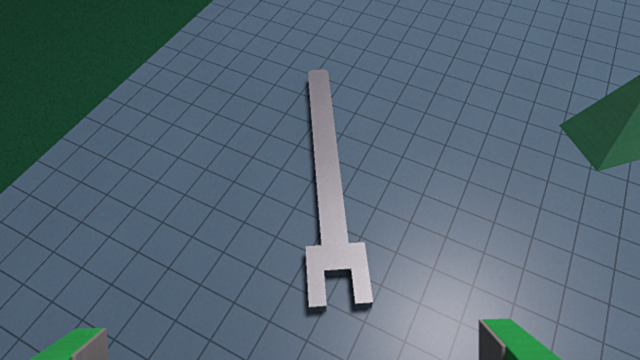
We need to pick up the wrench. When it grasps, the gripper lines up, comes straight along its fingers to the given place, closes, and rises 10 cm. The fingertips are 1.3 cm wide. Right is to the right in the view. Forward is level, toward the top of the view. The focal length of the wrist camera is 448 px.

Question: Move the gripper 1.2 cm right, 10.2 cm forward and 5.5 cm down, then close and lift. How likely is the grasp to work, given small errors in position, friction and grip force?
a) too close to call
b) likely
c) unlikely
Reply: c

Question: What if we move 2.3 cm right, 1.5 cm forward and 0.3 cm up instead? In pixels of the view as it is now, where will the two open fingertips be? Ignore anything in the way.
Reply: (194, 295) and (547, 286)
